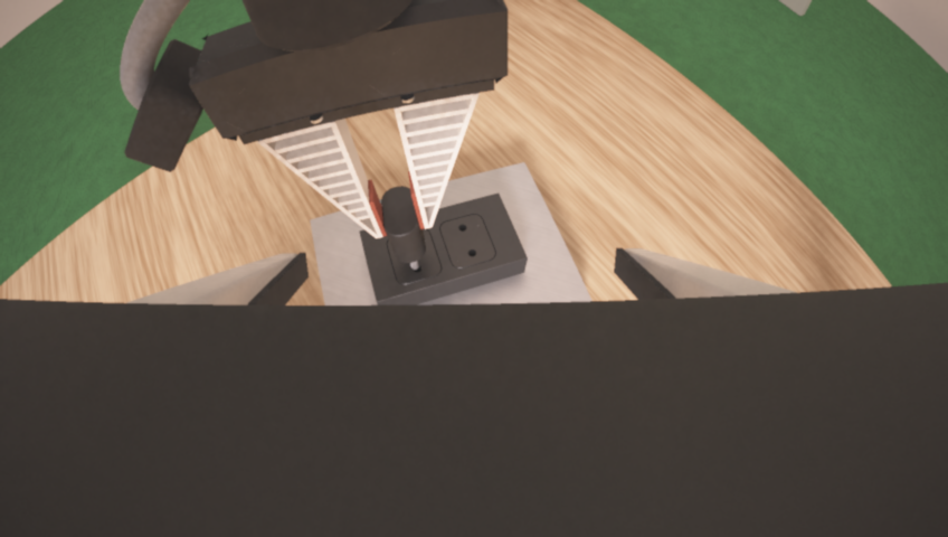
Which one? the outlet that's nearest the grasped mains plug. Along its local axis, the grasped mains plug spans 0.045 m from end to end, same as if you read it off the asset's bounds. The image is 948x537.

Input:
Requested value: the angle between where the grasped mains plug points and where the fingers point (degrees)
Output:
0

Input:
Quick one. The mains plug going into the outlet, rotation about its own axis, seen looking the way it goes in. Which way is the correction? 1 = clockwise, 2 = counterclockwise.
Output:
2

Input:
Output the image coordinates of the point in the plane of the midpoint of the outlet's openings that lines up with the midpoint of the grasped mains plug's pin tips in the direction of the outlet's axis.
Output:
[414, 257]

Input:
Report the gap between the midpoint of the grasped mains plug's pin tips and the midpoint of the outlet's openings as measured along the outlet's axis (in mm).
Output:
6

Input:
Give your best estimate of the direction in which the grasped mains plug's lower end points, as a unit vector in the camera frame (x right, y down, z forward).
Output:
[0.05, 0.46, 0.89]

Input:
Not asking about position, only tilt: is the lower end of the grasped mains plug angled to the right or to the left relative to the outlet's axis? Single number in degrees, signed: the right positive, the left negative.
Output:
3

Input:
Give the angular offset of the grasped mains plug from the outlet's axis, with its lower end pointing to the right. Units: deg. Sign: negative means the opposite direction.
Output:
3

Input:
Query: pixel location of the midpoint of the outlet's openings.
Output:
[413, 255]

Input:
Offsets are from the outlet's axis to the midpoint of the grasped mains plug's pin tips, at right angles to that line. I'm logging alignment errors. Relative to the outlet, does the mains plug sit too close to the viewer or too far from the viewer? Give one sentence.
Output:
It sits too close to the viewer.

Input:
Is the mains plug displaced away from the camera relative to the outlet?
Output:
No

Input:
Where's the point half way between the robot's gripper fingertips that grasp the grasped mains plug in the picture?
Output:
[402, 221]

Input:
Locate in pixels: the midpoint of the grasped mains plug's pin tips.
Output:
[413, 252]

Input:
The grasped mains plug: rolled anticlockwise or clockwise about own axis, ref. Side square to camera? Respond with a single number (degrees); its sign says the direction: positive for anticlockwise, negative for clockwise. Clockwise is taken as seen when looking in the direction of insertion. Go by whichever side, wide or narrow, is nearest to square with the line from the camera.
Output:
-9
